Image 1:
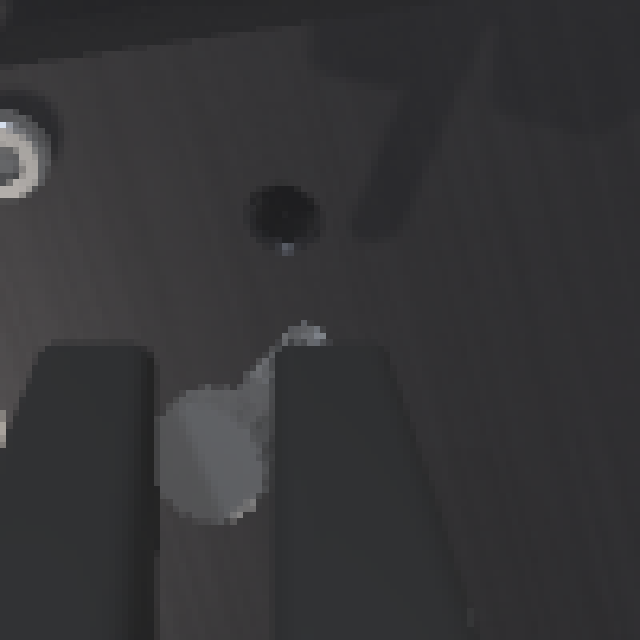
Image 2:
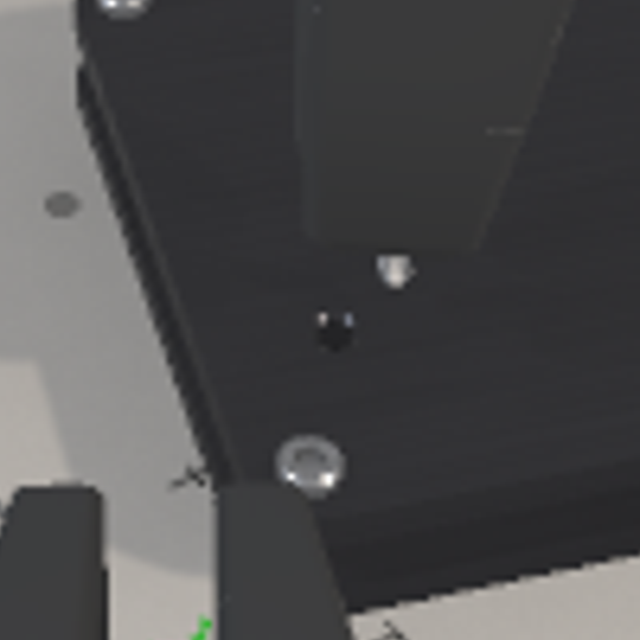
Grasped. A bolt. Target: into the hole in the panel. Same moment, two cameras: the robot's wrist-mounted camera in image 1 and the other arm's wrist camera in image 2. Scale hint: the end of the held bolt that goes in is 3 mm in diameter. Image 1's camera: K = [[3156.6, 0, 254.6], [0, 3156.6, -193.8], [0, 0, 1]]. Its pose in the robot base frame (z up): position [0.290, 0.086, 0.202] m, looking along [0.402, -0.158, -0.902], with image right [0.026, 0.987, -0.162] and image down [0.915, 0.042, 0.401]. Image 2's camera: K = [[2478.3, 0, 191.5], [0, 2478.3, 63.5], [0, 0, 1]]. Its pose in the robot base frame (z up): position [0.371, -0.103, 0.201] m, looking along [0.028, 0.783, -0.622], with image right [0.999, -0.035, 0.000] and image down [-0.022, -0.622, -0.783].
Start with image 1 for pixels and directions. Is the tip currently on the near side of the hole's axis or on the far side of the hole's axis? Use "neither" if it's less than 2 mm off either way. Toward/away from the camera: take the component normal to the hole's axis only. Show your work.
Image 1: tip at [309, 346], hole at [284, 217]
Image 2: tip at [395, 272], hole at [334, 331]
Let g be the gap along the axis, d the offset away from image 1's camera, and s the offset to the right in image 1
s ≈ 3.5 mm
In image 1 it looks 6.8 mm out along the axis: 0.54 g + 0.84 d - 0.01 s = 6.8
In image 2 it looks 5.7 mm out along the axis: 0.71 g - 0.1 d + 0.69 s = 5.7
Solving: g = 5.3 mm, d = 4.7 mm
Answer: Far side
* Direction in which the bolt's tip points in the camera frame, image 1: [0.37, -0.24, 0.90]
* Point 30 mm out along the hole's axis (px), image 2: [347, 75]
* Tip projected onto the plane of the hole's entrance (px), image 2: [393, 313]
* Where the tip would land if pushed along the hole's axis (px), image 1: [321, 298]
